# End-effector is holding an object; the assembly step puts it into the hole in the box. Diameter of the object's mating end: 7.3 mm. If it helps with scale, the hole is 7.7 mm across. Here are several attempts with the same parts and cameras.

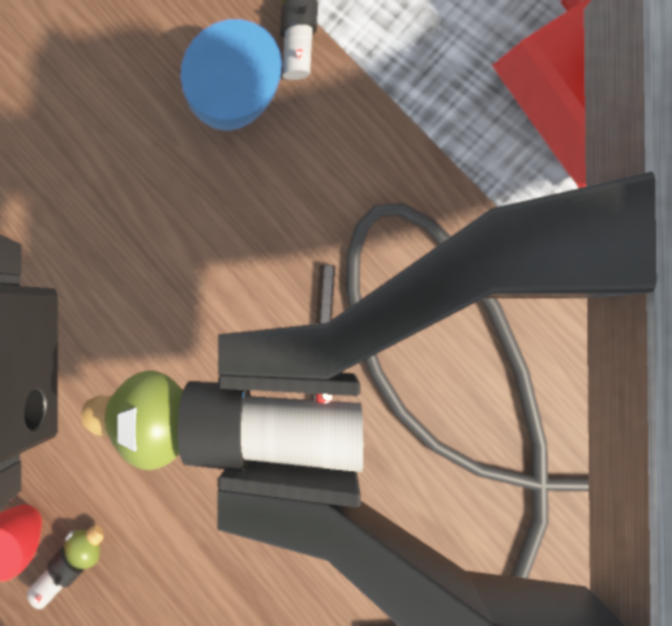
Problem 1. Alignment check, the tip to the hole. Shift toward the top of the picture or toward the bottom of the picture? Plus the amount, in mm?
0 mm
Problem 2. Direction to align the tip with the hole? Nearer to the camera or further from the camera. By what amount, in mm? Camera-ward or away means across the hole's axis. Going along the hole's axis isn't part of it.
0 mm
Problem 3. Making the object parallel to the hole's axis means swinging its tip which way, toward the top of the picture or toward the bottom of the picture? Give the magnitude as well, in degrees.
0.0 degrees
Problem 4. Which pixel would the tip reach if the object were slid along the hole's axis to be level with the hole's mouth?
(35,409)

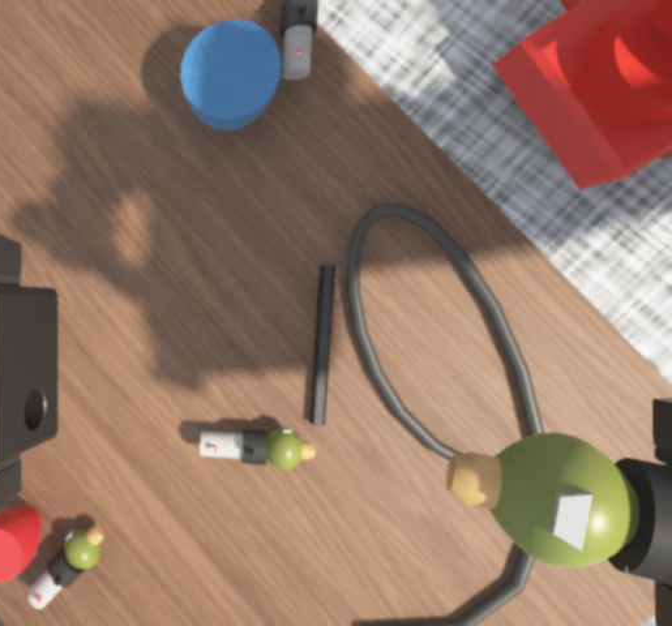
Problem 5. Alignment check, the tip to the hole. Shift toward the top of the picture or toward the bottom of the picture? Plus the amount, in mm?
Up, 4 mm
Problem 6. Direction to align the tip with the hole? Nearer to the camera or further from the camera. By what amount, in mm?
0 mm
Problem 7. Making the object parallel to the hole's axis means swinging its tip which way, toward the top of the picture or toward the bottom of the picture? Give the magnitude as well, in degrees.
Down, 8.5 degrees
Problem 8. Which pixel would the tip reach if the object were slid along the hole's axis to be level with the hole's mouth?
(32,430)

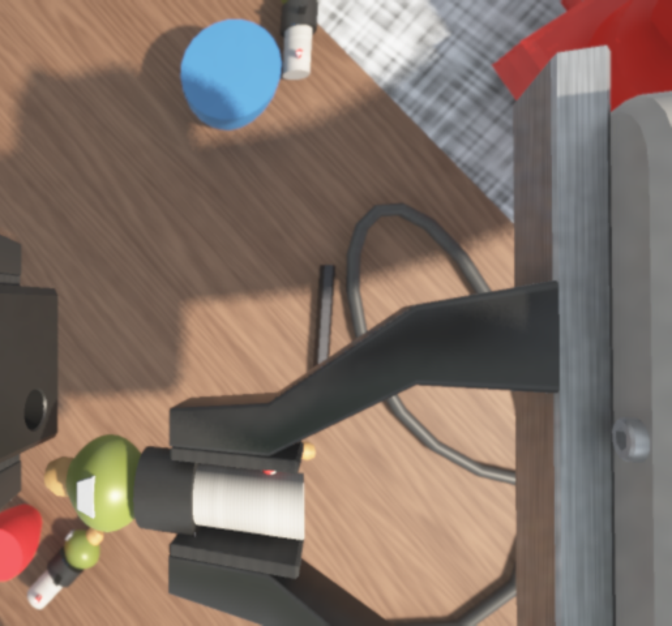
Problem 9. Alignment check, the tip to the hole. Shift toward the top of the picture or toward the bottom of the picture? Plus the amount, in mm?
Up, 12 mm
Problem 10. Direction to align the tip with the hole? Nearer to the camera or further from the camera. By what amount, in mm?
Nearer, 5 mm
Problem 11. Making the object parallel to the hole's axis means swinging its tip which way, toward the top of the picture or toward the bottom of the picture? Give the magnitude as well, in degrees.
Up, 0.4 degrees
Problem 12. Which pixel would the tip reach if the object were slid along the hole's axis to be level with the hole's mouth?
(38,472)

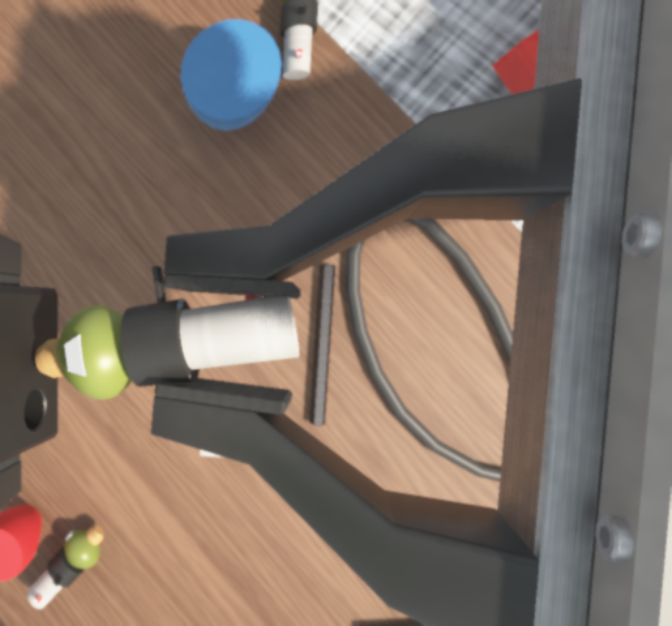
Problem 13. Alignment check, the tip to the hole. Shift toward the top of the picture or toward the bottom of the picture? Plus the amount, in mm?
Down, 10 mm
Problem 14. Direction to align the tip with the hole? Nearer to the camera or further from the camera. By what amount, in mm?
Further, 2 mm
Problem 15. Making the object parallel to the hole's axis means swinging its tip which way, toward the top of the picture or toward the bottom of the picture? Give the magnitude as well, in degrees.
Up, 9.0 degrees
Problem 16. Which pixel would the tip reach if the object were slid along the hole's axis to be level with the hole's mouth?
(34,359)

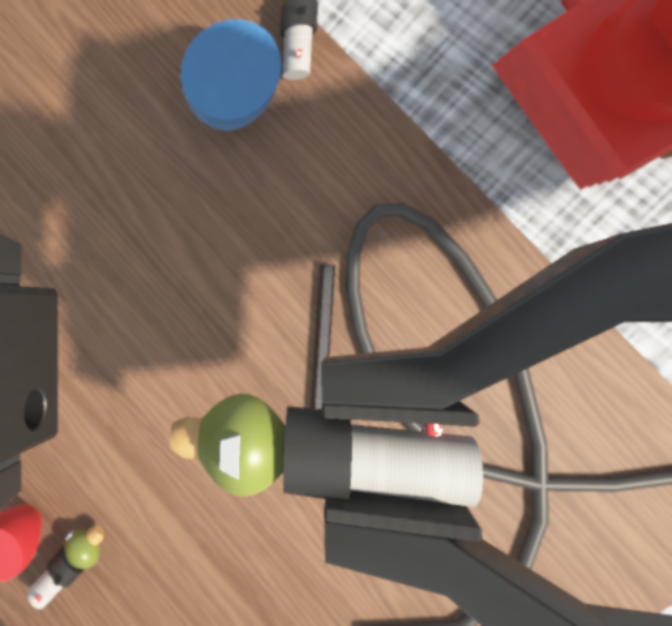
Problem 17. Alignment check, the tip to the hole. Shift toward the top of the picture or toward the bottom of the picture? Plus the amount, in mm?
Up, 3 mm
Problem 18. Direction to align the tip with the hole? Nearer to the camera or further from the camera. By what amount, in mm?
Nearer, 4 mm
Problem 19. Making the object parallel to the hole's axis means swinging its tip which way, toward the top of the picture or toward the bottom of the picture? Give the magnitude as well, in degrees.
Down, 1.4 degrees
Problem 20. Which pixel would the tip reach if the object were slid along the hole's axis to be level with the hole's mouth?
(44,423)

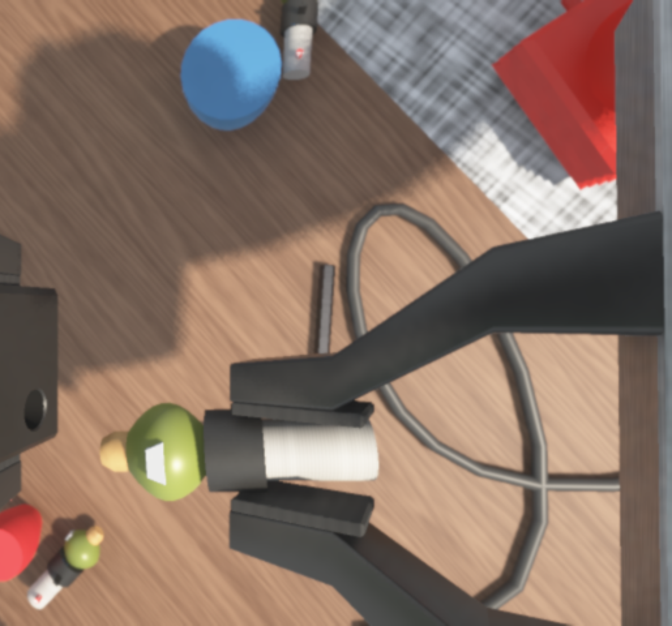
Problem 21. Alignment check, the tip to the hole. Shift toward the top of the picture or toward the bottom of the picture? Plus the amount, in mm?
Up, 7 mm
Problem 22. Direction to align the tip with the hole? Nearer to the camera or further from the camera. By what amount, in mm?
Nearer, 4 mm
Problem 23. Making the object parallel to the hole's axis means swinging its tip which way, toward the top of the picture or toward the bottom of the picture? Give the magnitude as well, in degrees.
Up, 6.3 degrees
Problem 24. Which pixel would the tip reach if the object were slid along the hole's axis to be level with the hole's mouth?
(40,444)

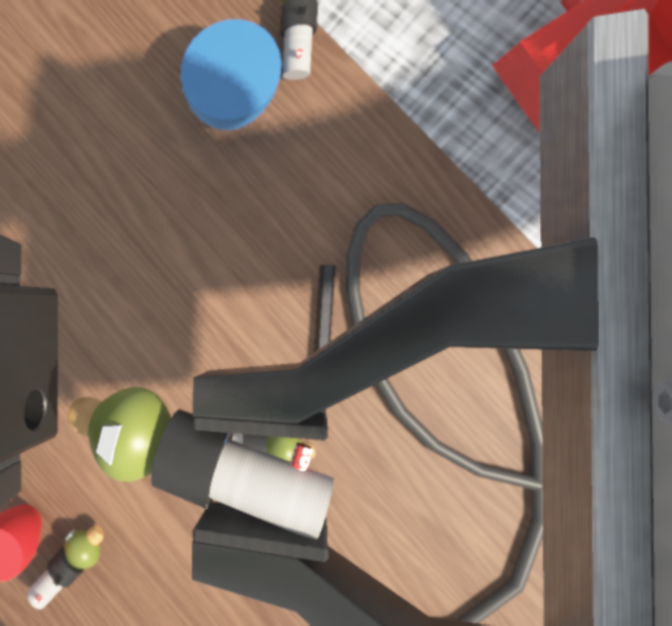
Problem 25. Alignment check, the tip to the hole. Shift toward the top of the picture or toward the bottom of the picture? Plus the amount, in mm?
0 mm
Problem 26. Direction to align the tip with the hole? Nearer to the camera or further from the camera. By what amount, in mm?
Nearer, 2 mm
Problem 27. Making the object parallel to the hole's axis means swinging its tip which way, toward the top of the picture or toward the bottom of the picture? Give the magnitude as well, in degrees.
Down, 15.1 degrees
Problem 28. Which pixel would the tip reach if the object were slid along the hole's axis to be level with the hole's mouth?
(40,408)

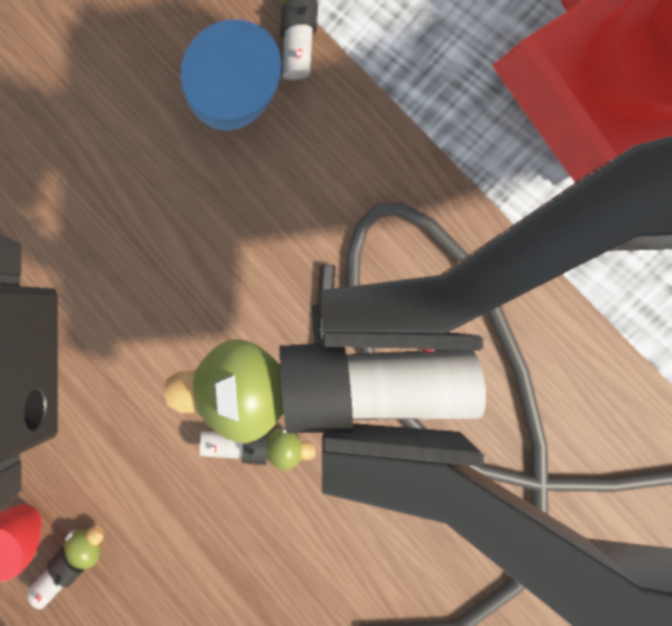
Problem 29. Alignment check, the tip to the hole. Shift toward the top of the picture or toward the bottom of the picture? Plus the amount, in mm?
Down, 5 mm
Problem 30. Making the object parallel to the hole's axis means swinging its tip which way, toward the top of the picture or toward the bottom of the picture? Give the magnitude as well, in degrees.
Up, 5.3 degrees
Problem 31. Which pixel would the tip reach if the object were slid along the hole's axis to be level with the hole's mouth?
(37,384)
